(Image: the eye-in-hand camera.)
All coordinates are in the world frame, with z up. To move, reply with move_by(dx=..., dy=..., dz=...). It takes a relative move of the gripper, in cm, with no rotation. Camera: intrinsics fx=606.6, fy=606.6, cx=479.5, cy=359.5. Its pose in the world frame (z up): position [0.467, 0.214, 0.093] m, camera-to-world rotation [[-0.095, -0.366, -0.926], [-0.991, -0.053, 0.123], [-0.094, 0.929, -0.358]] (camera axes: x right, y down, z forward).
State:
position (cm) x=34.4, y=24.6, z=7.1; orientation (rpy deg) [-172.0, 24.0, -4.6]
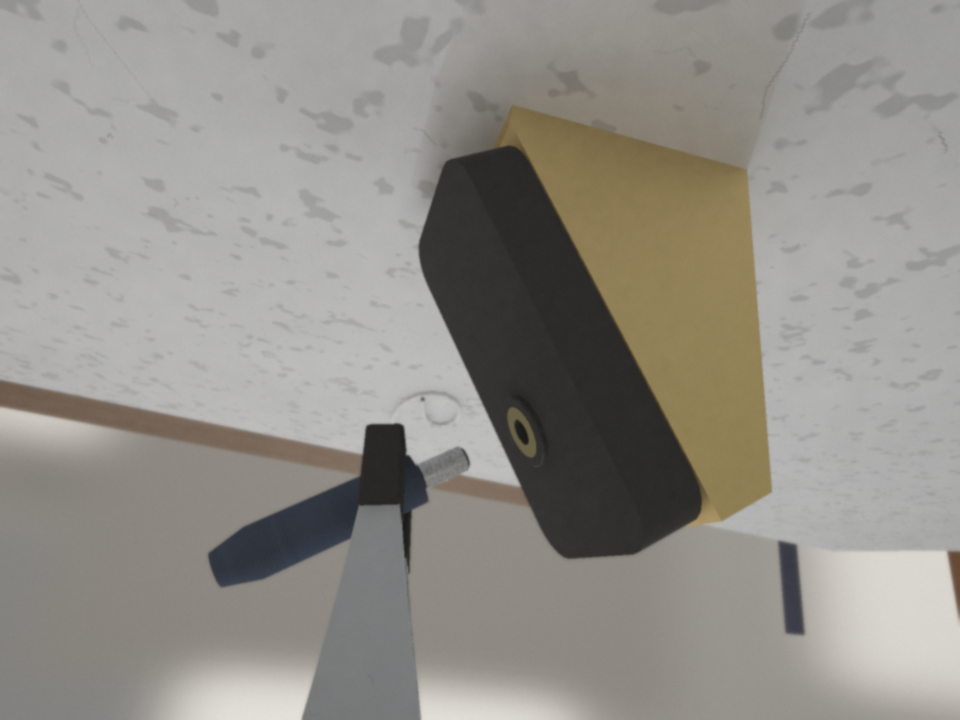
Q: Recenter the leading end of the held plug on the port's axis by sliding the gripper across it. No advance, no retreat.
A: move_by(dx=0.0, dy=0.0, dz=0.0)
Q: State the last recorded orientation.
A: [-172.0, 24.0, -4.6]
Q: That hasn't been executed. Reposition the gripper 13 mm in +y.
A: move_by(dx=0.0, dy=1.3, dz=0.0)
